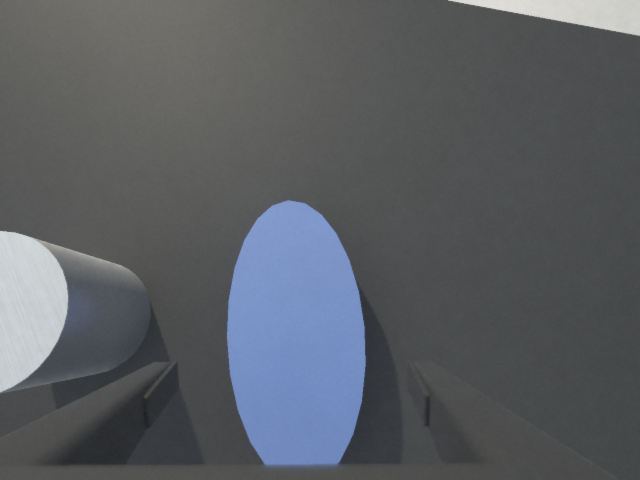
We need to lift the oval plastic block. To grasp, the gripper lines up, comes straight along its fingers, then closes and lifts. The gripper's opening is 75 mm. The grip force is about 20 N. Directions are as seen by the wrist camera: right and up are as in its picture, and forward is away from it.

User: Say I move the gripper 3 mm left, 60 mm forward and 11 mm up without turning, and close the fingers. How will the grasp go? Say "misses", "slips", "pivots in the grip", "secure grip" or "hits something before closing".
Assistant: secure grip
